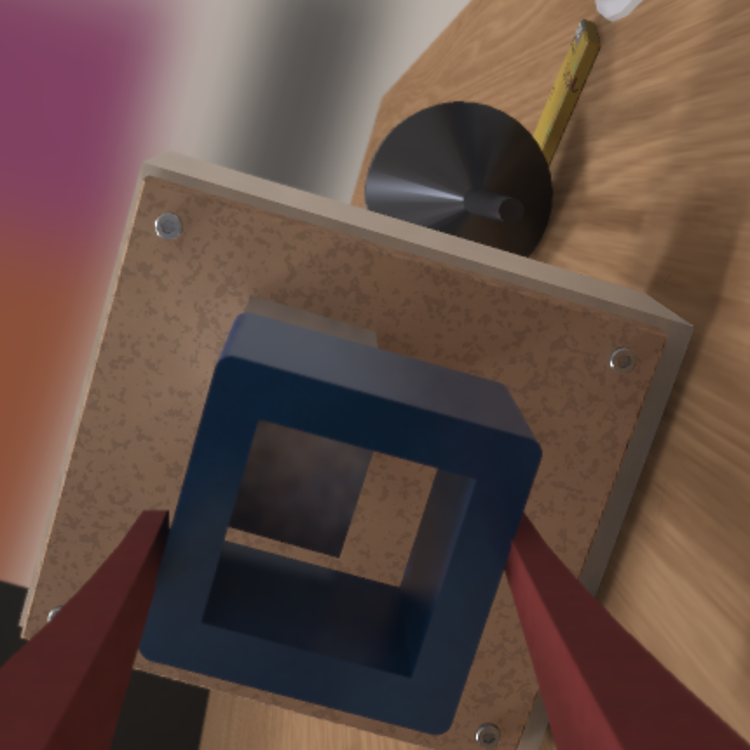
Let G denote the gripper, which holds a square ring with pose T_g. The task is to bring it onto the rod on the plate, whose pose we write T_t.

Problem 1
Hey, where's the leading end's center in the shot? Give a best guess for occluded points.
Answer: (336,478)
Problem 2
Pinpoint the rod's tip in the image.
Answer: (283,460)
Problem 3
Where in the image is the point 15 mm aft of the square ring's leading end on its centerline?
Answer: (336,530)
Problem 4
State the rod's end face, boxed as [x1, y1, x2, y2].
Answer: [180, 359, 387, 558]
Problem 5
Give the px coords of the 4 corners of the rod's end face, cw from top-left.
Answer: (225,359), (387,406), (339,558), (180,513)
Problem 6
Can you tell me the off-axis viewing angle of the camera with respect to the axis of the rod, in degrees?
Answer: 19.4
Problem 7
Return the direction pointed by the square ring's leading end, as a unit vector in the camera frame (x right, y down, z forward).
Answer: [0.00, -0.19, 0.98]
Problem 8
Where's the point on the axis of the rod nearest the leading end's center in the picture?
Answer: (283,461)
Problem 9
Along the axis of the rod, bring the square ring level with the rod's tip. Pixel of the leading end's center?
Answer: (336,478)
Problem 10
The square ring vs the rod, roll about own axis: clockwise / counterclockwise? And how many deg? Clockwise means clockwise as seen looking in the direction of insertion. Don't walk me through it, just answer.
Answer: 0.7° counterclockwise
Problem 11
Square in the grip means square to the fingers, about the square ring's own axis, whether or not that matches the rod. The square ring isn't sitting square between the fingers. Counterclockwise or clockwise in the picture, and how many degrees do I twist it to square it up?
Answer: Counterclockwise, 16.0°
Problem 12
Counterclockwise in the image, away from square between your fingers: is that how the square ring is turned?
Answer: No
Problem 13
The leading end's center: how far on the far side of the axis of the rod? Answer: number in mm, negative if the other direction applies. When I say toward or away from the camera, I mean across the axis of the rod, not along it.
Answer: +1.7
